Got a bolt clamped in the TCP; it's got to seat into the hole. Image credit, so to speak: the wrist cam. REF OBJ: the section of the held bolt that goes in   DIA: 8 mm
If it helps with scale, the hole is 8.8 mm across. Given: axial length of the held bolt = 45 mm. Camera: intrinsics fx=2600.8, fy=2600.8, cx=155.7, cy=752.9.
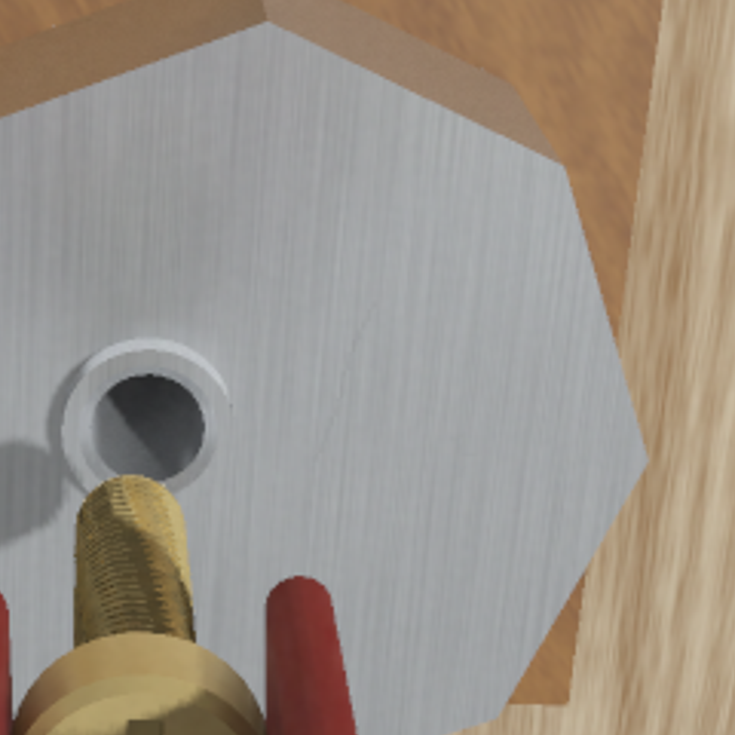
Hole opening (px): (148, 432)
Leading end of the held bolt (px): (129, 524)
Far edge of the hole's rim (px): (149, 486)
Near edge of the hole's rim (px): (146, 378)
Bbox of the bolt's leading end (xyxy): [76, 474, 183, 574]
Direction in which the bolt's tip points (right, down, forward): [-0.02, -0.43, 0.90]
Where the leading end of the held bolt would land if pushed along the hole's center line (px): (128, 448)
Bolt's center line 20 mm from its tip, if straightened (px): (131, 637)
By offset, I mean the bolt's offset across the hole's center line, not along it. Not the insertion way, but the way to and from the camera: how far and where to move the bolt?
1 mm closer to the camera
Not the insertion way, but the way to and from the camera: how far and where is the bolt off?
1 mm too far from the camera
